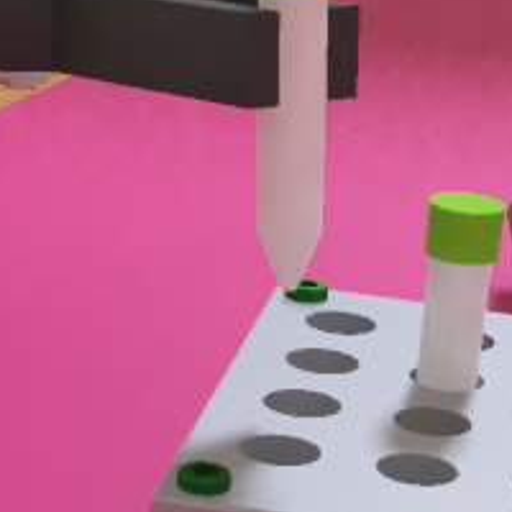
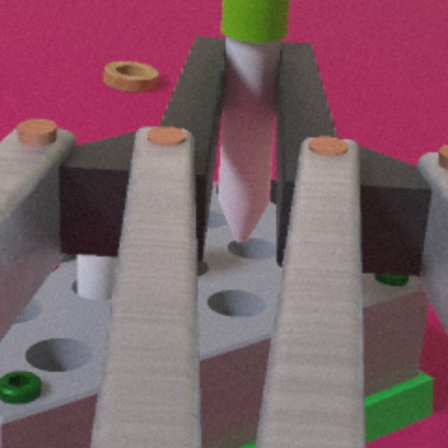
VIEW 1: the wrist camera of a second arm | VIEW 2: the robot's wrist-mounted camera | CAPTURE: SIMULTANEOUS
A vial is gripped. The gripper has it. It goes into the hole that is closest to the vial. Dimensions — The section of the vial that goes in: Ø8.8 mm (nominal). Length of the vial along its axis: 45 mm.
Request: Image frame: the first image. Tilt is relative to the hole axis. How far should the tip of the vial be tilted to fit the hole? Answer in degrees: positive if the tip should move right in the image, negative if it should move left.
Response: -4°
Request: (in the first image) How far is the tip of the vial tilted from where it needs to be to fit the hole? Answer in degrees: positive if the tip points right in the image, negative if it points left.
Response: +4°
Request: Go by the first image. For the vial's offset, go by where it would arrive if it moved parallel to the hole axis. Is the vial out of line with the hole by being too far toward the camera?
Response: No
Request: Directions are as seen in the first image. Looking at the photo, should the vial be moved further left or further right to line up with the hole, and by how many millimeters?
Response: Further right, 3.1 mm
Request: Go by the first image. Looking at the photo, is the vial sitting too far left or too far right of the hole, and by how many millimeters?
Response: Too far left, 3.1 mm
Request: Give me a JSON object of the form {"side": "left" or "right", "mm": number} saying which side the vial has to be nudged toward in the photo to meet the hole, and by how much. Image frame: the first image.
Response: {"side": "right", "mm": 3.1}
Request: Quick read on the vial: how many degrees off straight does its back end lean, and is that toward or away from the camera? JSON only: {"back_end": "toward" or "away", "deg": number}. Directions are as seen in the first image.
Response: {"back_end": "away", "deg": 4}
